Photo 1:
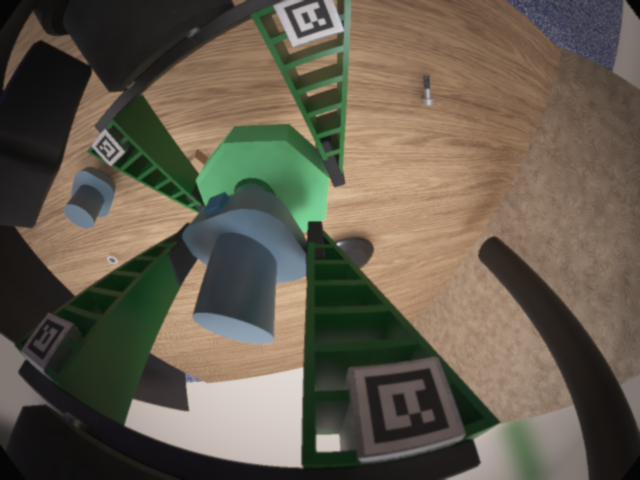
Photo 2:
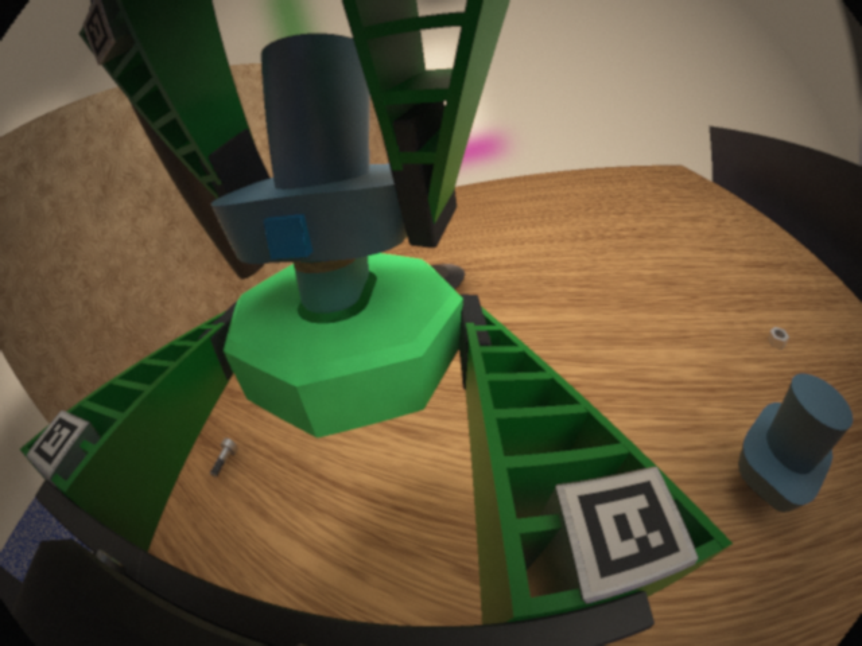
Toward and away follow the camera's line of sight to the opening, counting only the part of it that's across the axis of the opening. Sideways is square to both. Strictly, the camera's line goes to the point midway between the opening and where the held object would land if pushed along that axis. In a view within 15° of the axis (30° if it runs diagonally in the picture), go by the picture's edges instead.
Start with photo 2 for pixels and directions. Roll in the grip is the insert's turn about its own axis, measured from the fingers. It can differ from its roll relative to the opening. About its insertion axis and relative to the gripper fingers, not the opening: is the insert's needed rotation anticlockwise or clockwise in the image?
clockwise
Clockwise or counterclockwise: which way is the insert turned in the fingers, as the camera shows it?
counterclockwise
